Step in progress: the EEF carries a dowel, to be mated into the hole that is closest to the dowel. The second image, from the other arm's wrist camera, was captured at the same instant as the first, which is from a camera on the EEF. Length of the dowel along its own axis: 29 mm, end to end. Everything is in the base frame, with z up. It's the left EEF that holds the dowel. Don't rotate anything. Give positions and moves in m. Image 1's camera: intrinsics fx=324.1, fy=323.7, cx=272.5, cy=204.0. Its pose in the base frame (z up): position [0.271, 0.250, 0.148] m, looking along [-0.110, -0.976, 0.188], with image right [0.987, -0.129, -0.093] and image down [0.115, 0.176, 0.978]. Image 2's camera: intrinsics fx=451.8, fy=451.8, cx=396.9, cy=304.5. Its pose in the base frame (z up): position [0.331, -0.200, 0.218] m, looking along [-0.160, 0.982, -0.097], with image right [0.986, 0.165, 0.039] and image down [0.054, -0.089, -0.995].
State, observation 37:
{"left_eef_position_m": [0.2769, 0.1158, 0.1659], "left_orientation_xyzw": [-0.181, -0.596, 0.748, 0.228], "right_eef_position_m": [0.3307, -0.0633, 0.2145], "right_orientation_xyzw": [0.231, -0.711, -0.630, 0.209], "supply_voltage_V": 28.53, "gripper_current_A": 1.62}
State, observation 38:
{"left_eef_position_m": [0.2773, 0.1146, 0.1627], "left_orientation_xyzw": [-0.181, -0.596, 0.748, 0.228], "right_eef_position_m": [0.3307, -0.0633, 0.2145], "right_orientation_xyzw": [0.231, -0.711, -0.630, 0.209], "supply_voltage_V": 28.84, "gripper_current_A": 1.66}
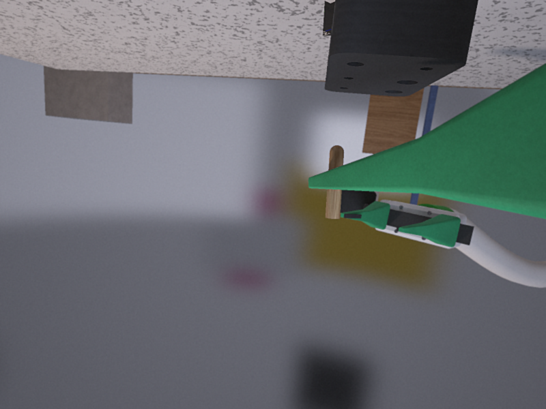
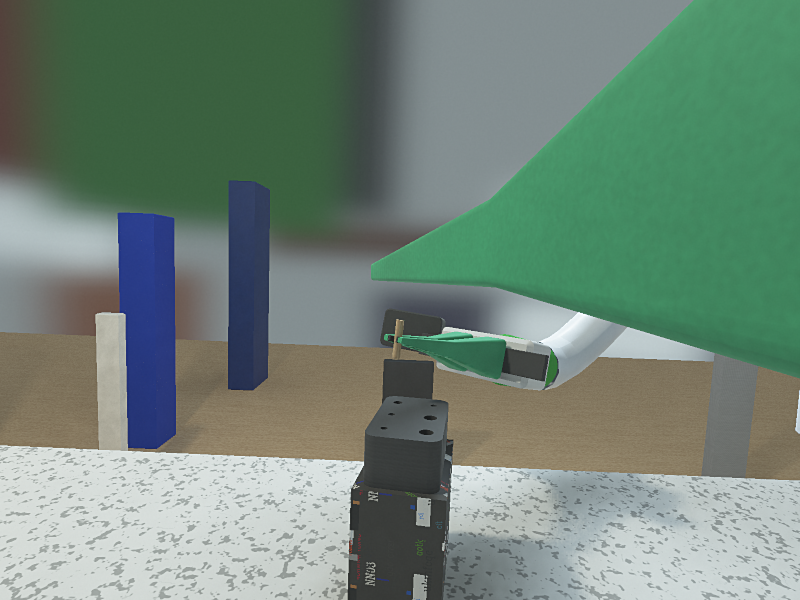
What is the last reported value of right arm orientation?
[0.231, -0.711, -0.630, 0.209]
